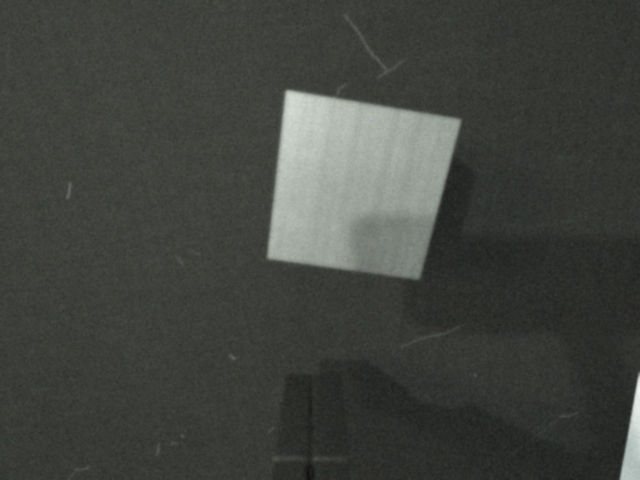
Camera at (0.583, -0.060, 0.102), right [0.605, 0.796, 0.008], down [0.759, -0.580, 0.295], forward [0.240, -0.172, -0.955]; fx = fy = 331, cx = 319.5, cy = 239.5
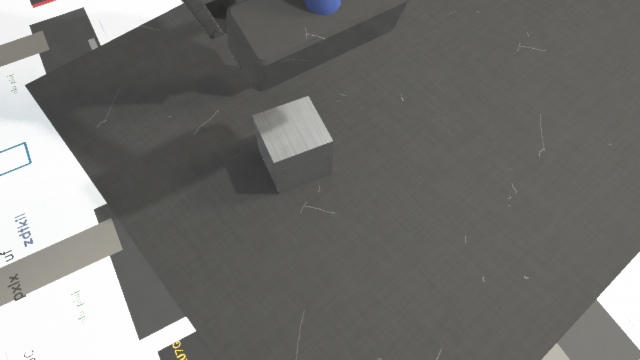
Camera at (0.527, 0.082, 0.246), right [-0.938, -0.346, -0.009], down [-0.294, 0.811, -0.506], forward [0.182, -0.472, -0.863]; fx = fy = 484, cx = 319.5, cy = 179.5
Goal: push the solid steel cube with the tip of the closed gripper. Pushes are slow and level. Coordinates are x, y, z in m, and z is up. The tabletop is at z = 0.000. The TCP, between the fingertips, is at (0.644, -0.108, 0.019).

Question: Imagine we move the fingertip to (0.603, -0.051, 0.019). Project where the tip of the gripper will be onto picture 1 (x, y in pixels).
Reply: (394, 182)

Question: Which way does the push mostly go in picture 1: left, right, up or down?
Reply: up

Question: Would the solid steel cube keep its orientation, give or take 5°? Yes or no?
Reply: No

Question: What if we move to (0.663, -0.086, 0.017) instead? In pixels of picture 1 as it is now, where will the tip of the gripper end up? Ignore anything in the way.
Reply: (404, 401)

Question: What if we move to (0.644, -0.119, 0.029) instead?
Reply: (282, 447)

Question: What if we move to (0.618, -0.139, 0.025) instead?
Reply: (172, 413)

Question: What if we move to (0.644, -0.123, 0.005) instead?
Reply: (279, 393)
